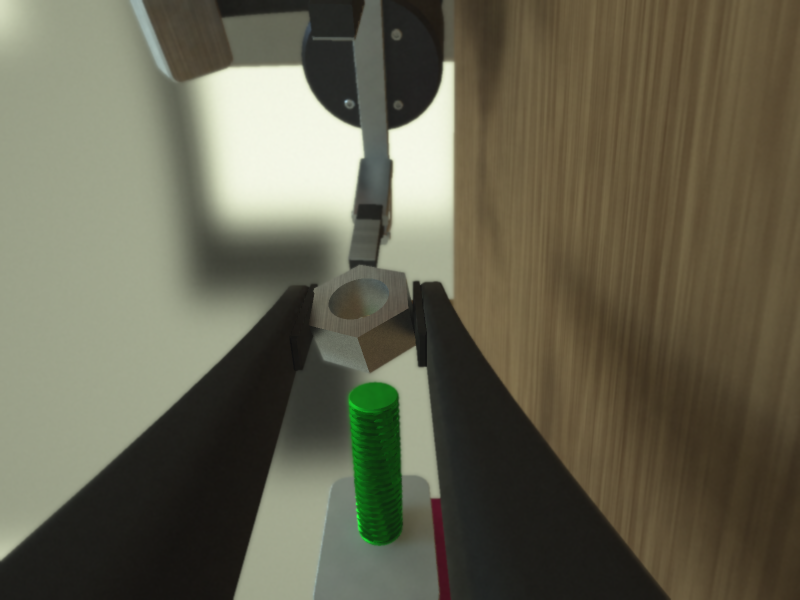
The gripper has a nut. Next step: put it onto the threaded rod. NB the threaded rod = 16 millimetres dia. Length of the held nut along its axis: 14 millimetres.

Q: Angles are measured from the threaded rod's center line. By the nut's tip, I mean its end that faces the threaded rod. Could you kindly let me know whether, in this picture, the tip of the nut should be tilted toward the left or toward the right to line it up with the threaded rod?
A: The tip should be tilted toward the left.

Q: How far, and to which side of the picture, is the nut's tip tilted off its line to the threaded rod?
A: 11° to the right

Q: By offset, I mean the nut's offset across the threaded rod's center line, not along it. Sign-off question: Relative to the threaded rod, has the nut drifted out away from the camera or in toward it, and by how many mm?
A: In toward the camera, 2.3 mm

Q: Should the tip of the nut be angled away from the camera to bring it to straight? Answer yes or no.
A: no

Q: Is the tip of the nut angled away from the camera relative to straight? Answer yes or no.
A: yes

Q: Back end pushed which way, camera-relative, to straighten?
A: Away from the camera.
